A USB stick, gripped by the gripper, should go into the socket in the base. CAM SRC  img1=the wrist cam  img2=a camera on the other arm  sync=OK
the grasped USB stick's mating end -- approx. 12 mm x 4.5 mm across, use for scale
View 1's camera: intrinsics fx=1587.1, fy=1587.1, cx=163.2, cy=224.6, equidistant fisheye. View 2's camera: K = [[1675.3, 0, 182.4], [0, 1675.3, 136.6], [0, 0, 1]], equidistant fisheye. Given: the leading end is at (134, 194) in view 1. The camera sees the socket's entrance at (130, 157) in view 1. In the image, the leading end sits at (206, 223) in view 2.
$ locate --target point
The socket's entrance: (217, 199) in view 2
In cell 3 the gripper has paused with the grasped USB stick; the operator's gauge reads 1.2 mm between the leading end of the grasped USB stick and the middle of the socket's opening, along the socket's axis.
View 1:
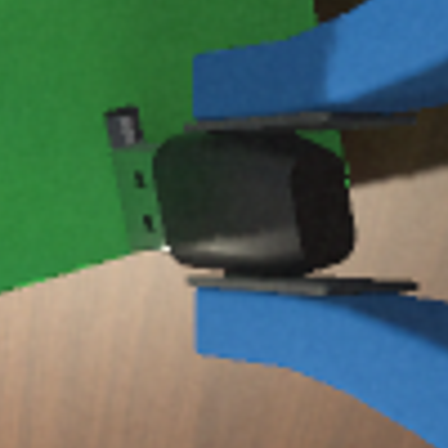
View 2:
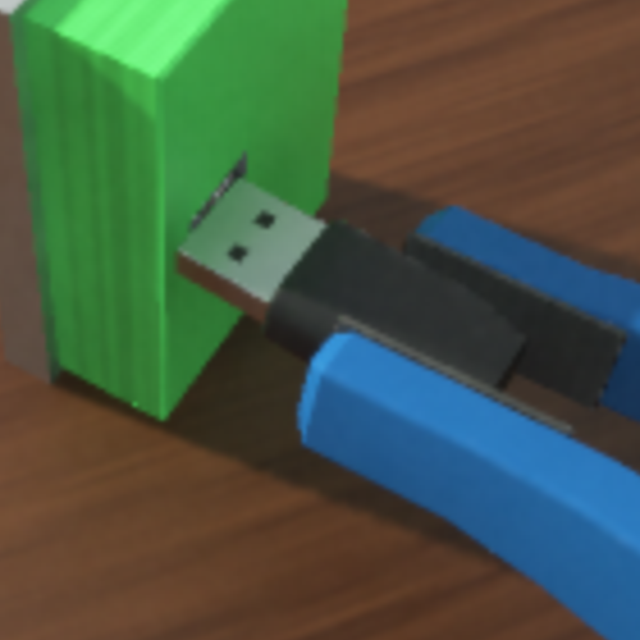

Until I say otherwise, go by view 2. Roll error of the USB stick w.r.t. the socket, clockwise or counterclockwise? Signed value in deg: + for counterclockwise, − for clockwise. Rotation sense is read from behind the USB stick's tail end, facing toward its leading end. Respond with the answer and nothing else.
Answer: 1
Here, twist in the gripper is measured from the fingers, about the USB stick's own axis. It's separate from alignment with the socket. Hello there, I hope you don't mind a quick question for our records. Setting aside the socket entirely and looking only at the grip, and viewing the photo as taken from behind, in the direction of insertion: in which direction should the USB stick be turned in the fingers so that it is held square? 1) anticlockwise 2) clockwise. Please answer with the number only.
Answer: 2
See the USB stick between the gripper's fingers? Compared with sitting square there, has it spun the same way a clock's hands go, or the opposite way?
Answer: It has spun the opposite way to a clock's hands, by 14°.
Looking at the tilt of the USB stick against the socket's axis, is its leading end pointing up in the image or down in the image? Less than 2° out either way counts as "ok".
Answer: up
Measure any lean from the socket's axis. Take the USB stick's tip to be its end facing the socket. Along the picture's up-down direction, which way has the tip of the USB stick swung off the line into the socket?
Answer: Upward
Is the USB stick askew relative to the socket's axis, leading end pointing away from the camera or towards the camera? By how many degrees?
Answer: away, 1°
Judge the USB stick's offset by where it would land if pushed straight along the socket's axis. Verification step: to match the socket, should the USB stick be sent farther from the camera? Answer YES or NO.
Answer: YES
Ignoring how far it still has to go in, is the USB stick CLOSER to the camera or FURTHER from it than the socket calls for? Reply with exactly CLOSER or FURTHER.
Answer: CLOSER
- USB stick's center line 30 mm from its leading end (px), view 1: (286, 206)
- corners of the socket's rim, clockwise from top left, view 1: (103, 111), (136, 103), (158, 202), (124, 212)
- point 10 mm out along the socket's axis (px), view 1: (174, 155)
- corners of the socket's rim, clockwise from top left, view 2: (246, 149), (245, 176), (188, 250), (188, 224)
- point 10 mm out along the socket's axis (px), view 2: (297, 238)
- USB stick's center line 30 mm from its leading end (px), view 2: (447, 359)
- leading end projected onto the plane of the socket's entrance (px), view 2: (197, 219)
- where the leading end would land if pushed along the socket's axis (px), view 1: (129, 195)
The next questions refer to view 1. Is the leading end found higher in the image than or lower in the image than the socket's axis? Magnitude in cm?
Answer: lower, 0.45 cm
